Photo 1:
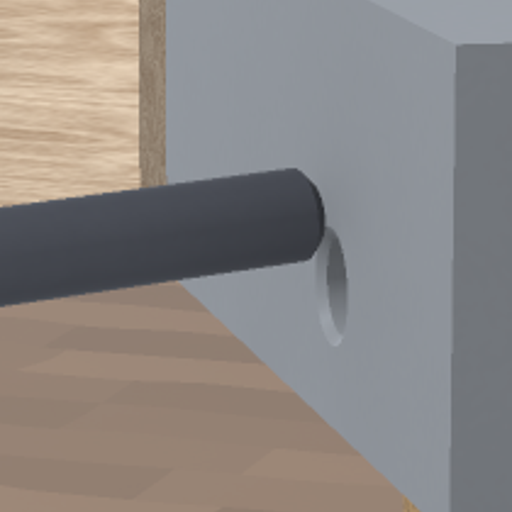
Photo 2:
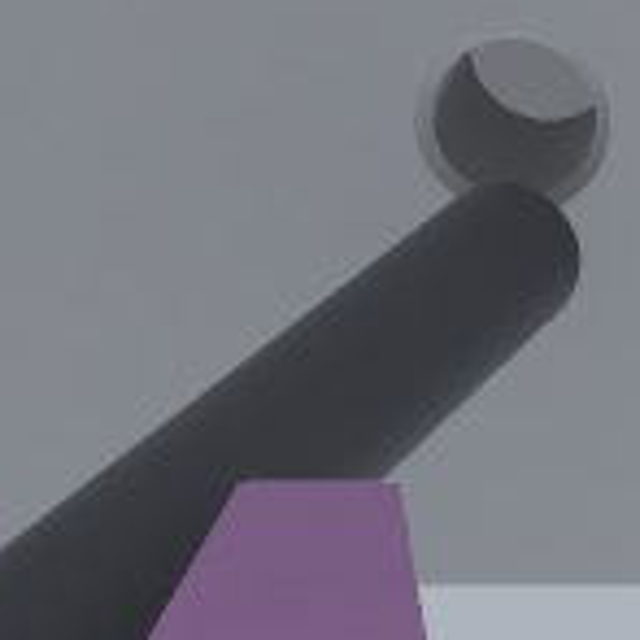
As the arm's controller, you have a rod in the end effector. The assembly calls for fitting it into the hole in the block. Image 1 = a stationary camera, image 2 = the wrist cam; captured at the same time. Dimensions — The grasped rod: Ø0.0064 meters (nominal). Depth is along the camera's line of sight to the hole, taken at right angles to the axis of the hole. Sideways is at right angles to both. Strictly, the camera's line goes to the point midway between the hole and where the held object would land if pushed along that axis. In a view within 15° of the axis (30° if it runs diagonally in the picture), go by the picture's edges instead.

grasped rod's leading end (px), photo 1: (310, 213)
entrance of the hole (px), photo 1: (331, 286)
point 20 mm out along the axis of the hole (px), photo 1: (34, 303)
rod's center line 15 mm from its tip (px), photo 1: (100, 242)
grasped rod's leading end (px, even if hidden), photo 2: (513, 250)
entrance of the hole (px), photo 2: (512, 122)
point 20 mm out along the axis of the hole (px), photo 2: (446, 272)
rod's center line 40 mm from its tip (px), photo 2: (128, 580)
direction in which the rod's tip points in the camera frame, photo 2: [0.19, -0.24, 0.95]
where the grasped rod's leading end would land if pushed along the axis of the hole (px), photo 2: (517, 240)
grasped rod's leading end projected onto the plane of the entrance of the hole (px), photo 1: (331, 212)
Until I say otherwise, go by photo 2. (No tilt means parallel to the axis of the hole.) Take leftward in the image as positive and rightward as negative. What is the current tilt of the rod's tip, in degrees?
-10°
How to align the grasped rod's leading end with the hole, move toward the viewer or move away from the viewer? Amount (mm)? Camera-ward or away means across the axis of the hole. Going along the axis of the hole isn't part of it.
toward, 5 mm
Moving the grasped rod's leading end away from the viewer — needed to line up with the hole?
no
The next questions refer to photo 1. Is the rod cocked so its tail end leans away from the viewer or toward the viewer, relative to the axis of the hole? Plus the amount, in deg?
toward, 9°
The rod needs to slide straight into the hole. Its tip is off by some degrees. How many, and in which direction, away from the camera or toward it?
9 degrees, away from the camera.
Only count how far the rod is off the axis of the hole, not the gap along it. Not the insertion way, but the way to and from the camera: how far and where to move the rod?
1 mm farther from the camera
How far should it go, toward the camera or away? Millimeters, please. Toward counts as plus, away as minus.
-1 mm
